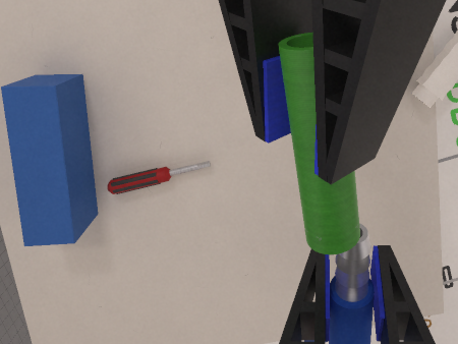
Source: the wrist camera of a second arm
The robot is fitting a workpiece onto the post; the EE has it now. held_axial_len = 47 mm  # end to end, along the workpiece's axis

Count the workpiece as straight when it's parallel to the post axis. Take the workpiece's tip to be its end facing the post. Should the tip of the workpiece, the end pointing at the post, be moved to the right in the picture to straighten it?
No
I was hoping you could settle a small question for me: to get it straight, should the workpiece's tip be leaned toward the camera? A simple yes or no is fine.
No
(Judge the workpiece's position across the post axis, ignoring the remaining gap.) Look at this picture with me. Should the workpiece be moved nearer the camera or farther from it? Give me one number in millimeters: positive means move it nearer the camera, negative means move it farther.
-5 mm
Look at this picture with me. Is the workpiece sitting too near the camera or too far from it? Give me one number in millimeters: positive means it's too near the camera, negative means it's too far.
+5 mm
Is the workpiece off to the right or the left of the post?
It's off to the left.
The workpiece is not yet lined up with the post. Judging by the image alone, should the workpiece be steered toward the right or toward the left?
Toward the right
